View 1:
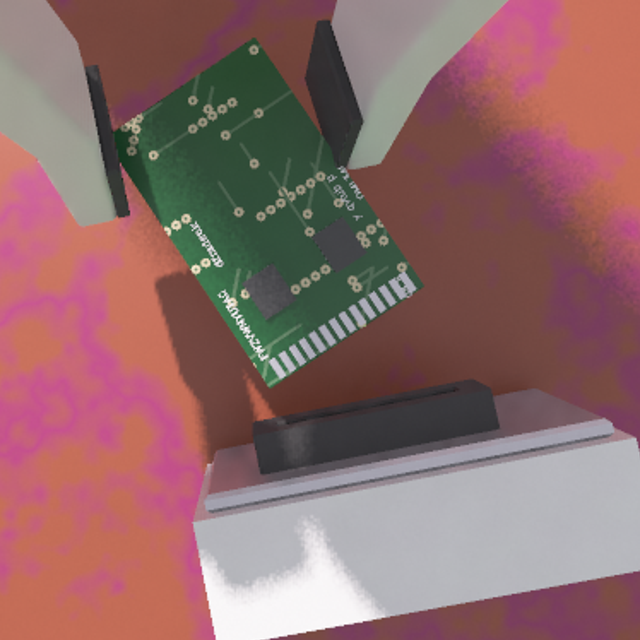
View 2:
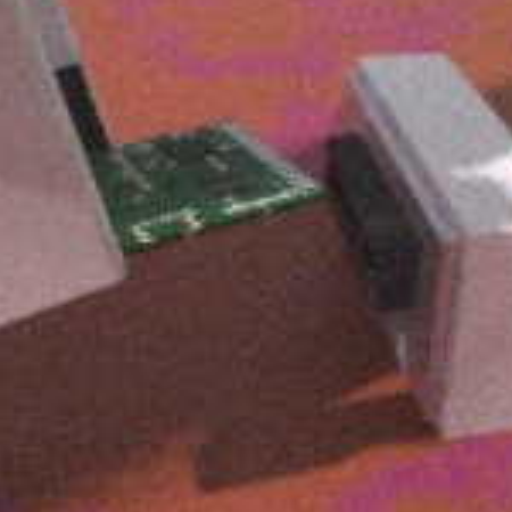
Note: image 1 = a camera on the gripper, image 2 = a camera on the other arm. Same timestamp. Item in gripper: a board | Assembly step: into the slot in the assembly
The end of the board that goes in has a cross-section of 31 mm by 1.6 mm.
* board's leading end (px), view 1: (346, 337)
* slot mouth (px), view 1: (366, 406)
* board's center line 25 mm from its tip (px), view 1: (263, 213)
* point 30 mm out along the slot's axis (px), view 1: (332, 246)
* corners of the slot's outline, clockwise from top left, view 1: (278, 421), (453, 387), (458, 390), (278, 425)
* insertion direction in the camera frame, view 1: [0.20, 0.98, -0.07]
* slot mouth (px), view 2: (349, 216)
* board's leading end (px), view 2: (278, 156)
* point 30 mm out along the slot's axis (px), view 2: (186, 229)
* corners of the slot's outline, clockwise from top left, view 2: (331, 165), (372, 256), (370, 275), (330, 181)
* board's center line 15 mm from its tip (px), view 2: (201, 175)
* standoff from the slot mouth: 14.5 mm
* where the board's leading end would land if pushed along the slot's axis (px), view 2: (357, 152)
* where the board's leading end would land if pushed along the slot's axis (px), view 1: (365, 423)
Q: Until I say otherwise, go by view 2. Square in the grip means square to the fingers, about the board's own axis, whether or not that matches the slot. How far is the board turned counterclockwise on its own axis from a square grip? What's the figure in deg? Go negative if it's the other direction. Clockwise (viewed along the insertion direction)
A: -7
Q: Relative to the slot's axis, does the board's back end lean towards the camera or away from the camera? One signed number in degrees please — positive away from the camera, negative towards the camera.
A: -20
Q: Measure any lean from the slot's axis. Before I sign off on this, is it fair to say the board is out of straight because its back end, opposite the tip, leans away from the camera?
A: No
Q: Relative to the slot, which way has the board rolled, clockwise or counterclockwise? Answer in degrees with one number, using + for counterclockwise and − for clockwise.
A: 0
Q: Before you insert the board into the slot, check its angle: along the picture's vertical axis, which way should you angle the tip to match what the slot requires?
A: Down
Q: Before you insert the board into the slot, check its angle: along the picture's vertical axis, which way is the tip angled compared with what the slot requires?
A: Up
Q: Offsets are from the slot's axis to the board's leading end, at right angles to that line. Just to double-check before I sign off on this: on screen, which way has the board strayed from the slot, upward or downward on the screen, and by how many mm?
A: Upward, 11.6 mm
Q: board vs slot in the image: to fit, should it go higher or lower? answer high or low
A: low
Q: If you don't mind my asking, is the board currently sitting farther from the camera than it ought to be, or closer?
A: closer
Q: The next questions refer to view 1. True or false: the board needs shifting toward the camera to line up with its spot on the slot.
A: False
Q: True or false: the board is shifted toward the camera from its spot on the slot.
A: True
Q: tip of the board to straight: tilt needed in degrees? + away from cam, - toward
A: -4°
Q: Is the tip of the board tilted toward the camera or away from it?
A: away
